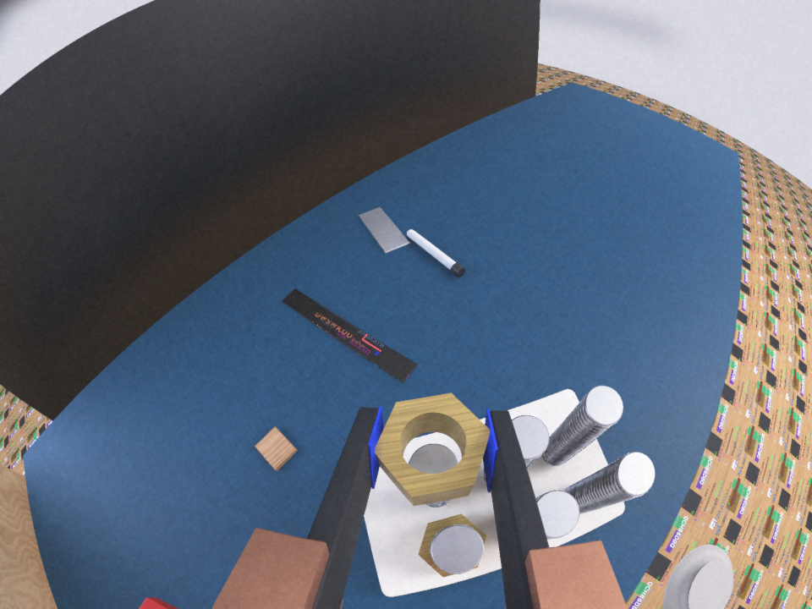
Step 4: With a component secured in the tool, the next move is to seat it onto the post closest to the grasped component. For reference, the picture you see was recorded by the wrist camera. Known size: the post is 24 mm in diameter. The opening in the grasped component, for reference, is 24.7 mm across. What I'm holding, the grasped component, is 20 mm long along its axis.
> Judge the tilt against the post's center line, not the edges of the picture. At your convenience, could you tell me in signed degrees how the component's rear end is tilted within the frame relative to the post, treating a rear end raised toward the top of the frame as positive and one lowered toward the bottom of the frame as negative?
+5°

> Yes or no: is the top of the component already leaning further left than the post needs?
no
